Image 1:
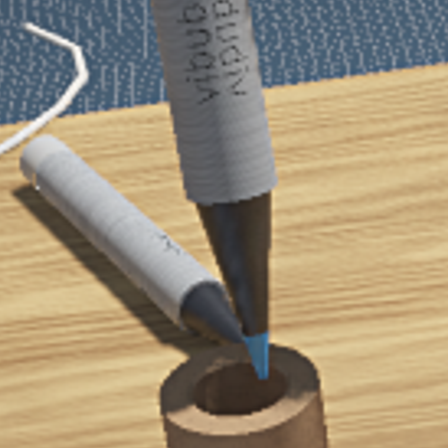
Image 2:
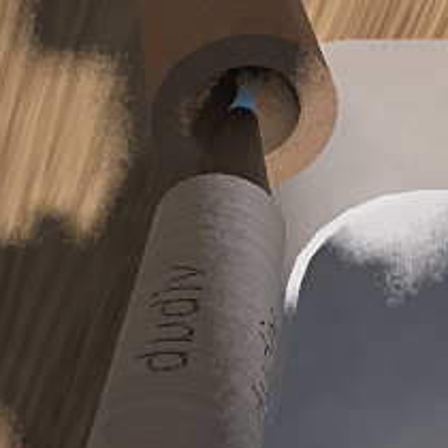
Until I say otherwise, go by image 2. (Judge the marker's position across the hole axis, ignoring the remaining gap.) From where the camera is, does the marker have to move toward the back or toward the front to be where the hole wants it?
back
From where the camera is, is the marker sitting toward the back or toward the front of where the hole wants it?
front
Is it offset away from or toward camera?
Toward
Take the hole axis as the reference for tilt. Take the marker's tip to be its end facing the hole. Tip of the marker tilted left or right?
Right
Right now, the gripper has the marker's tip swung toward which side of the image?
Right
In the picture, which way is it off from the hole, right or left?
right
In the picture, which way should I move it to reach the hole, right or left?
left
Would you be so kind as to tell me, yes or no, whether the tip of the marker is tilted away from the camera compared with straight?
Yes
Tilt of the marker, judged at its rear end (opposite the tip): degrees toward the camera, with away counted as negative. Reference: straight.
5.7°
